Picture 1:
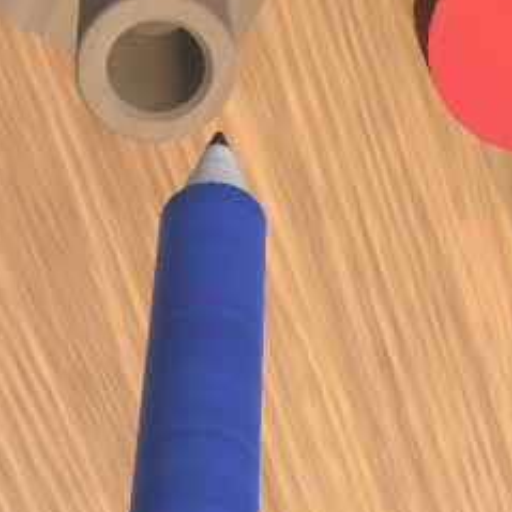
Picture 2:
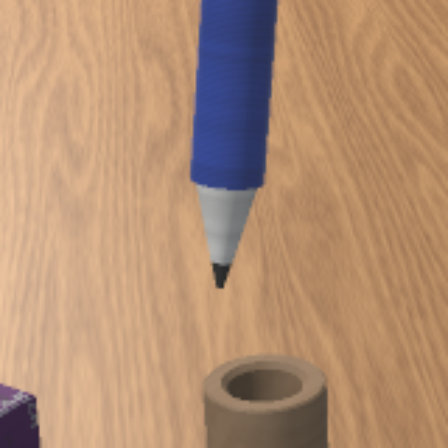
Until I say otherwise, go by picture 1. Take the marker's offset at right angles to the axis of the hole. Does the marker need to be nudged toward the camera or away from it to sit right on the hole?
Toward it
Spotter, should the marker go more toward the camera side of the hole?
Yes
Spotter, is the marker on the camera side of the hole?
No
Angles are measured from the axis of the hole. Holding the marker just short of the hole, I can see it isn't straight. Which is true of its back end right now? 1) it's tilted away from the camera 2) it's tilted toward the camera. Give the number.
1
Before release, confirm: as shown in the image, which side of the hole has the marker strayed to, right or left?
Right
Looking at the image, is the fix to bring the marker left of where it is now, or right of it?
The fix is to bring it left.
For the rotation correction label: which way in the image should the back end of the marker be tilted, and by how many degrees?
Right, 5°
